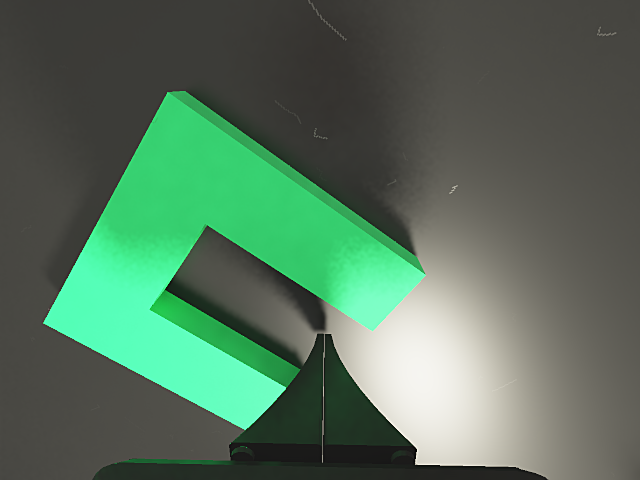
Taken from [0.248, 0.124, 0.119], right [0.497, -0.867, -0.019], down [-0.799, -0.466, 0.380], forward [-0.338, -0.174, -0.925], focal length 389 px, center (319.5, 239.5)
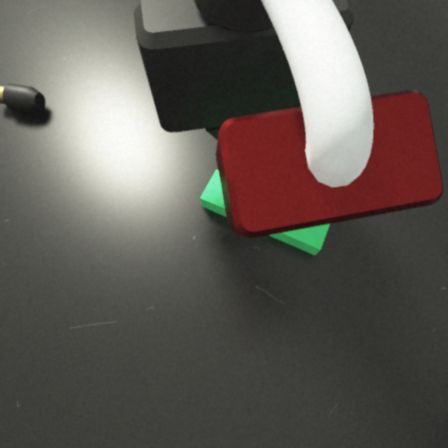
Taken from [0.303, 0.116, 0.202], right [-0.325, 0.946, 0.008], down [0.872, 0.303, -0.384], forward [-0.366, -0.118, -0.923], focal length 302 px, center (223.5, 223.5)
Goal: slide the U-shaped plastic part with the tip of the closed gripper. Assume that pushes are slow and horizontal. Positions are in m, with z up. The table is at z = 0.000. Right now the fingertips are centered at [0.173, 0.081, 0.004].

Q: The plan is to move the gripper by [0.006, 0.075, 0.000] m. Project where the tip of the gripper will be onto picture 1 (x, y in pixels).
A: [129, 228]

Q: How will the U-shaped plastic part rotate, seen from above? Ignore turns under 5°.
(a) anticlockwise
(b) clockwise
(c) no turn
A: c
